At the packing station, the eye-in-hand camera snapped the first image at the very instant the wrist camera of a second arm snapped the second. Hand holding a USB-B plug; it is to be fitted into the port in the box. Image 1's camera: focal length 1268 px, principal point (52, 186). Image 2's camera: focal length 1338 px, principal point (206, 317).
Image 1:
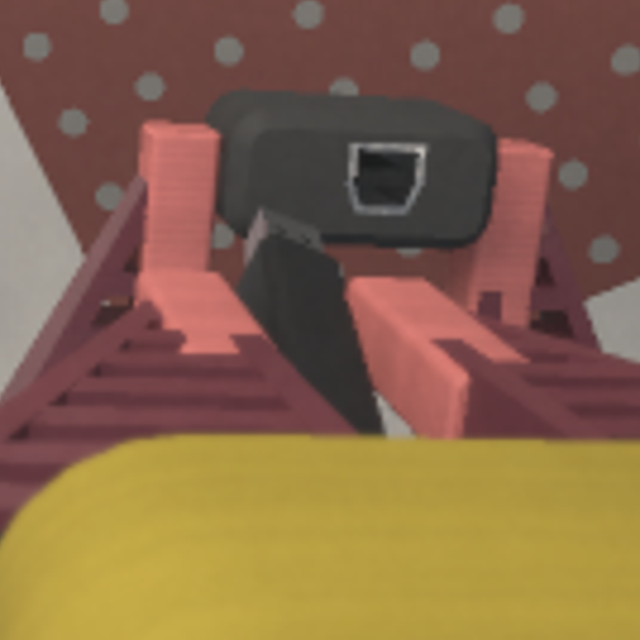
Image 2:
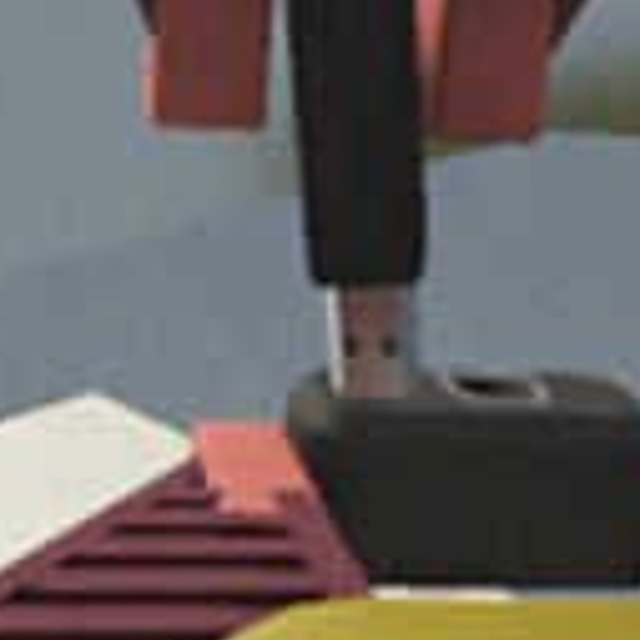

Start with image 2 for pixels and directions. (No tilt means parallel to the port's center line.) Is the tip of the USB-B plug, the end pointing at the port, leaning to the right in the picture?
Yes
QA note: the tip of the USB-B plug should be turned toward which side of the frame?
Left
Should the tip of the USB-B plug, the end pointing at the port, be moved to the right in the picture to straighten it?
No
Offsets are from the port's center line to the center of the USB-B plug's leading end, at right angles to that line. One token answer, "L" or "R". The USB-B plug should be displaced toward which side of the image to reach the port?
R
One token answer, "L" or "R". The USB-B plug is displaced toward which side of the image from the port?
L
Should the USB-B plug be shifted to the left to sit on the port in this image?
No
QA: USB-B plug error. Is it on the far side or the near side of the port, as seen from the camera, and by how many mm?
Near side, 12 mm
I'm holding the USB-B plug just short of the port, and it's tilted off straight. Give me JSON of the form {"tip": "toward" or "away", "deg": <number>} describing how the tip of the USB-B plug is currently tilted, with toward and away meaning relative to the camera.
{"tip": "away", "deg": 12}
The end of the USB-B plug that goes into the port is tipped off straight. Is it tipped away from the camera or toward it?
away
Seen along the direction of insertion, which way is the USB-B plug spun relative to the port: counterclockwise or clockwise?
It's spun clockwise.
